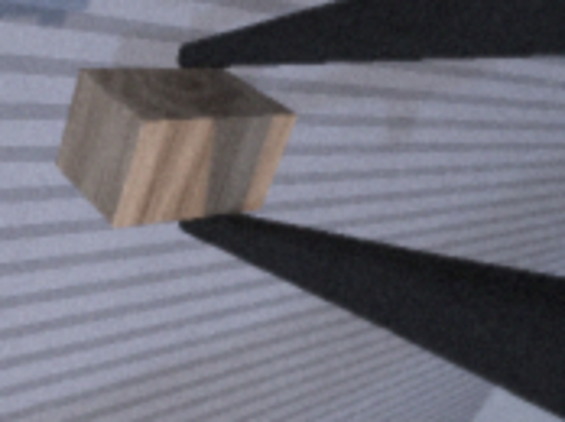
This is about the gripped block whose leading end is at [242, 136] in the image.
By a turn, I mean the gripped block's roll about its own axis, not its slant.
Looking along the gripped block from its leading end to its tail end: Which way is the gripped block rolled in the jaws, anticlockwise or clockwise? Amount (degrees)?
26° anticlockwise
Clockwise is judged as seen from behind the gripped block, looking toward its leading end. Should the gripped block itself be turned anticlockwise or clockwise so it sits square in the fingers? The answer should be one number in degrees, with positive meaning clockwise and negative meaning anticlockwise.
-26
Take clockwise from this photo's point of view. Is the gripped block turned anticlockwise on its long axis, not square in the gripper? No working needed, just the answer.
no
